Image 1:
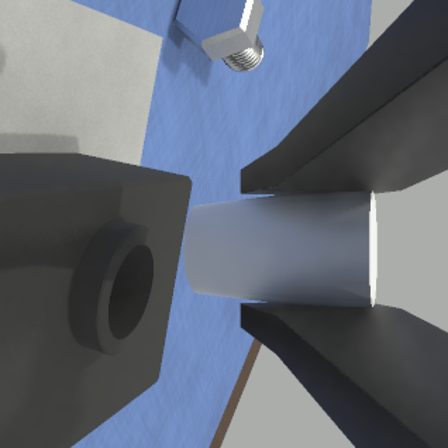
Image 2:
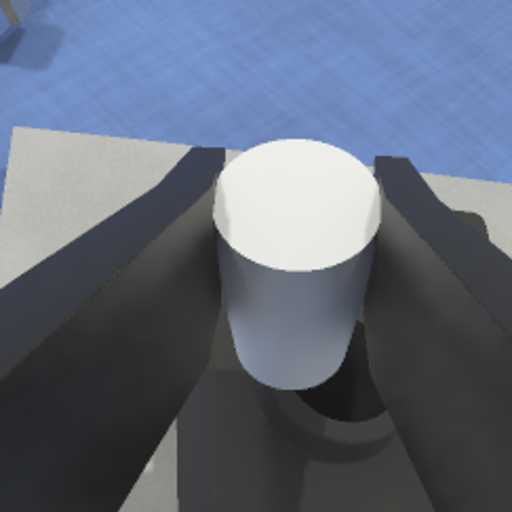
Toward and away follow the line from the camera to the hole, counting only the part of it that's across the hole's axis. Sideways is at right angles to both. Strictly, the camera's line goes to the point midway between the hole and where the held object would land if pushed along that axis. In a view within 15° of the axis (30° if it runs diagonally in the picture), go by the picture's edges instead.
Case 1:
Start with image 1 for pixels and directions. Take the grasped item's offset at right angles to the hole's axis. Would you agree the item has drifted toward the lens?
Yes

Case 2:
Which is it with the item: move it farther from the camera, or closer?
Move it farther from the camera, 7 mm.

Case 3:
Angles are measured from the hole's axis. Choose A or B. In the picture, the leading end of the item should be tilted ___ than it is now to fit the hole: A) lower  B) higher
B

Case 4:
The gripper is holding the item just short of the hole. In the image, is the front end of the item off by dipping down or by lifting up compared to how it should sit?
down

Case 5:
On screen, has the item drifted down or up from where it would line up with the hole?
Up
